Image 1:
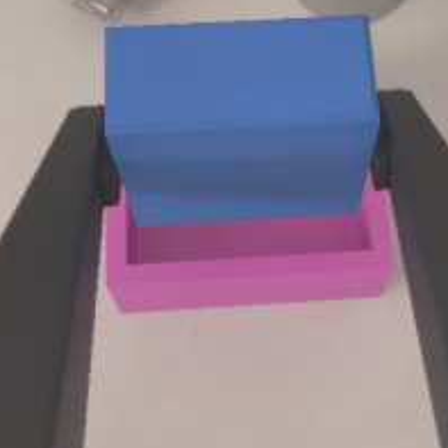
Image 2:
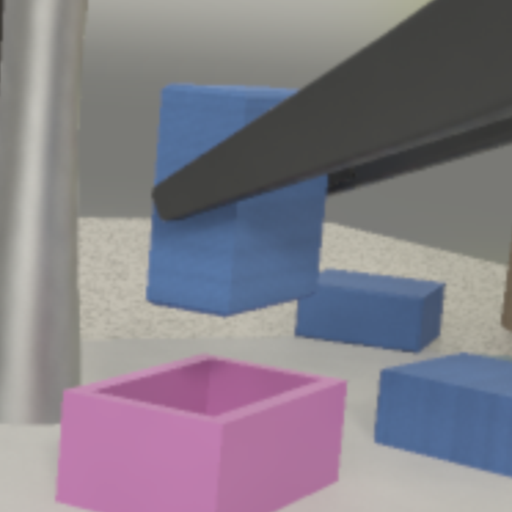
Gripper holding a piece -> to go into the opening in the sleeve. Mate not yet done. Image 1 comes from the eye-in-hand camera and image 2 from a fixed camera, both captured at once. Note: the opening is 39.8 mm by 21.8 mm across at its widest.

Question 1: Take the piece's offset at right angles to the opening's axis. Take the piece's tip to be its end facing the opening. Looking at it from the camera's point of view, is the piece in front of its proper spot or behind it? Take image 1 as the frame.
front
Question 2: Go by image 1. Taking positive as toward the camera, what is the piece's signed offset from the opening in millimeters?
+2.7 mm
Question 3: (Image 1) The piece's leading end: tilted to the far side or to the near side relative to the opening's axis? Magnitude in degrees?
0.0°
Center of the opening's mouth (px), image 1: (246, 194)
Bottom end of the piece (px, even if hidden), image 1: (246, 177)
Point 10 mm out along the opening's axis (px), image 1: (245, 171)
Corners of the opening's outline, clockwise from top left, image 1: (125, 141), (359, 128), (372, 250), (126, 265)
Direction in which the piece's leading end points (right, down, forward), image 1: [-0.03, 0.39, 0.92]
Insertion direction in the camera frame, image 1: [-0.03, 0.39, 0.92]
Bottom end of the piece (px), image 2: (234, 301)
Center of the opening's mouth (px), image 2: (212, 385)
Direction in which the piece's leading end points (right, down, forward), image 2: [-0.07, 0.99, 0.12]
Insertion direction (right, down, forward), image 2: [-0.08, 0.99, 0.12]
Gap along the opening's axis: 14.4 mm
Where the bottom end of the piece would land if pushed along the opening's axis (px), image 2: (226, 388)
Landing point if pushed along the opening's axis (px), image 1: (248, 209)
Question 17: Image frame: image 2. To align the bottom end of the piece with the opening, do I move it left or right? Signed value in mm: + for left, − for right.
2.4
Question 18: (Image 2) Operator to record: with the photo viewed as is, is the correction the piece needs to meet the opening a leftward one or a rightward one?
Leftward
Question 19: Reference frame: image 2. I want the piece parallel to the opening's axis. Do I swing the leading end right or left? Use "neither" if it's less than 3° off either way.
neither
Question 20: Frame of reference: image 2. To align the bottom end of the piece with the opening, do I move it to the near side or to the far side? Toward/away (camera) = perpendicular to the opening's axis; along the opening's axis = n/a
Far side
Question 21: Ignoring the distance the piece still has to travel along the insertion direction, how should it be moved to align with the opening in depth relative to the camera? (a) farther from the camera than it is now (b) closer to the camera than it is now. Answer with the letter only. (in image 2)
a
